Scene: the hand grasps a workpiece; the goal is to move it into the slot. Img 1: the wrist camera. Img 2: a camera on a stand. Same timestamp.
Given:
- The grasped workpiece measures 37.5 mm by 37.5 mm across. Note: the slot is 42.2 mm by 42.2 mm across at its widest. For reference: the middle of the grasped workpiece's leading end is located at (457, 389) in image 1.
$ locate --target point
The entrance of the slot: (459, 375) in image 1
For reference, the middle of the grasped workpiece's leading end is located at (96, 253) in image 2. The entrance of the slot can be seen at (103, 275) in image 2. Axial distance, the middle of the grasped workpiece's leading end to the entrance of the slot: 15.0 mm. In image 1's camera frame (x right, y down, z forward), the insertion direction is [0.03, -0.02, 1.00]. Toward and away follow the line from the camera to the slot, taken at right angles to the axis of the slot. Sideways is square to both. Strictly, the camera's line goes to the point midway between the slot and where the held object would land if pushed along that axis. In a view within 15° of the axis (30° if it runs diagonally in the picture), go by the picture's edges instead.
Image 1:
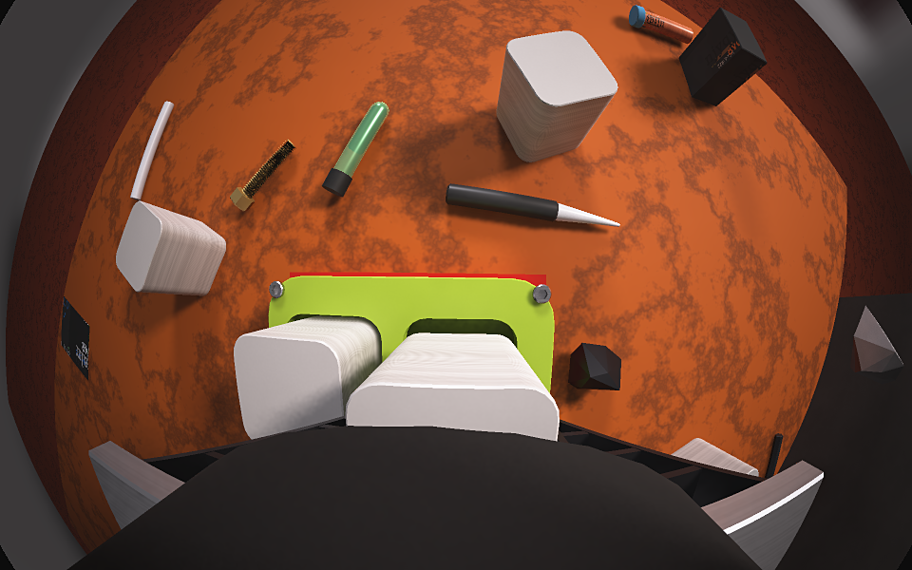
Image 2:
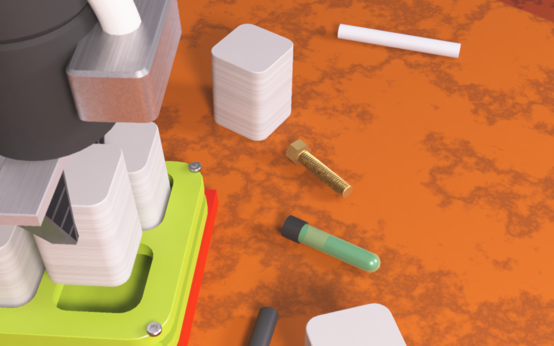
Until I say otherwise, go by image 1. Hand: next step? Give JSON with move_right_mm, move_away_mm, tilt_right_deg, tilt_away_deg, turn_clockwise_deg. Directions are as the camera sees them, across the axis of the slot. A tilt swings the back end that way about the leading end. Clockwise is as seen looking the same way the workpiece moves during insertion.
{"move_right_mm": 0.4, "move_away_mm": -0.5, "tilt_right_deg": 0, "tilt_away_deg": 0, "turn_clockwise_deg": 0}
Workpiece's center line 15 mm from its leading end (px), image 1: (455, 407)
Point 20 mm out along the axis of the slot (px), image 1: (458, 393)
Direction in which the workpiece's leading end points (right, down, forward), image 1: [0.03, -0.02, 1.00]
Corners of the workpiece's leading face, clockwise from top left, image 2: (68, 222), (144, 225), (126, 287), (46, 283)
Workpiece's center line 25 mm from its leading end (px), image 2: (84, 216)
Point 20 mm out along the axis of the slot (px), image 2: (94, 247)
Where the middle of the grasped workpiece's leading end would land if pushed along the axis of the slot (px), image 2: (103, 275)
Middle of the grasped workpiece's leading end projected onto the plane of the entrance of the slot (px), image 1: (458, 376)
